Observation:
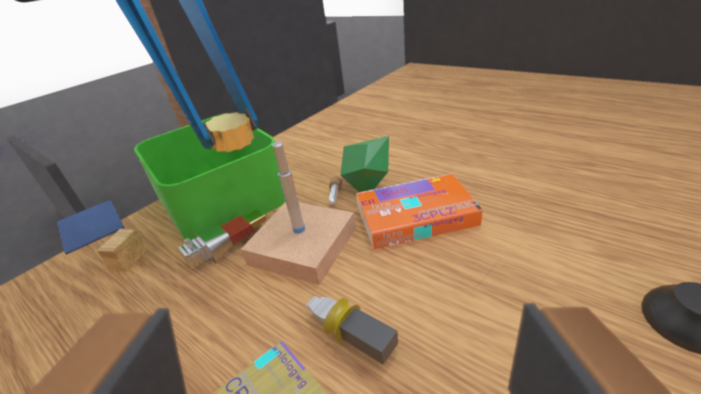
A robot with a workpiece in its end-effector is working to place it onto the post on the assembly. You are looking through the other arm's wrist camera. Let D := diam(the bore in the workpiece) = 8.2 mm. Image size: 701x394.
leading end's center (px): [232, 141]
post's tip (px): [277, 143]
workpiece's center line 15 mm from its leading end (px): [227, 123]
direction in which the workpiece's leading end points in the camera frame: [0.08, 0.80, 0.59]
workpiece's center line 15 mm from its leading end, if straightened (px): [226, 122]
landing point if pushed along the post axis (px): [235, 150]
